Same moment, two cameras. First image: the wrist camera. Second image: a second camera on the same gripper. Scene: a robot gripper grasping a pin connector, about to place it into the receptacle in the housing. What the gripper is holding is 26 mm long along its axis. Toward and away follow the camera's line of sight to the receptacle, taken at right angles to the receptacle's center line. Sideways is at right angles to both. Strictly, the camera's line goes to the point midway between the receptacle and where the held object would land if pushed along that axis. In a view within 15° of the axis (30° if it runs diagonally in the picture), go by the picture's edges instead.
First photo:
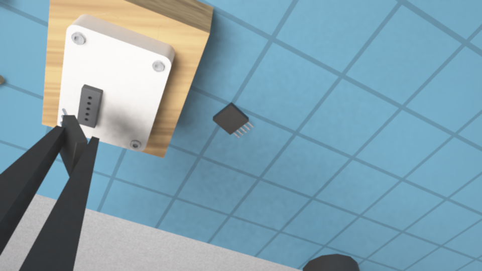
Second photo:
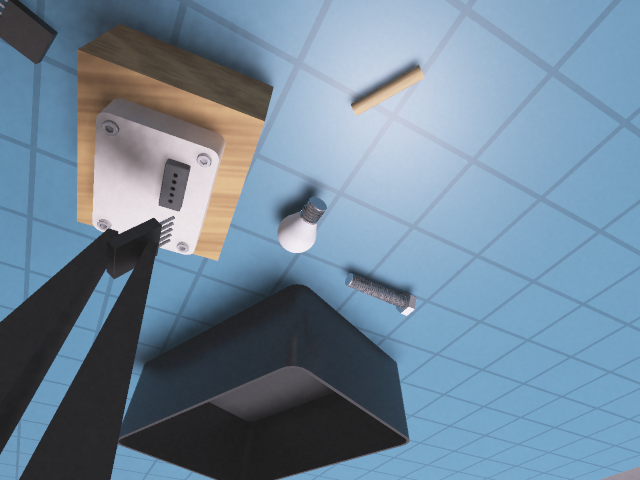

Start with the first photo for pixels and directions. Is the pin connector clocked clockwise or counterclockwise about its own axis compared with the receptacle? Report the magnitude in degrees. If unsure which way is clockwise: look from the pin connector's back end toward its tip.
2 degrees clockwise

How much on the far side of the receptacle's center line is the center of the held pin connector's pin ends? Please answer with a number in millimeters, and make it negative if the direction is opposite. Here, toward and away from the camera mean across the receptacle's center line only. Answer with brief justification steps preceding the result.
The first photo: tip at [61, 122], receptacle at [88, 109]
The second photo: tip at [171, 229], receptacle at [172, 188]
Let g be the gap along the axis, d the offset away from the first photo's camera, and s the offset to the right in the first photo
s ≈ -6.6 mm
In the first photo it looks 10.7 mm out along the axis: 0.64 g + 0.76 d + 0.02 s = 10.7
In the second photo it looks 14.3 mm out along the axis: 0.63 g - 0.77 d - 0.07 s = 14.3
Solving: g = 19.4 mm, d = -2.1 mm
Answer: -2.1
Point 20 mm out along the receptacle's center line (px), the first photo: [73, 133]
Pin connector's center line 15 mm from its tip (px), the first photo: [71, 143]
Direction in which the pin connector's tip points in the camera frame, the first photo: [-0.57, -0.61, 0.56]
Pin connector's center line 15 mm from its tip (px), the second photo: [137, 246]
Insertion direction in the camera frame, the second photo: [0.00, -0.66, 0.75]
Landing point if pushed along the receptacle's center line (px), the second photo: [184, 200]
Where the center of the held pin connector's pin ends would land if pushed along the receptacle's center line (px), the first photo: [77, 99]
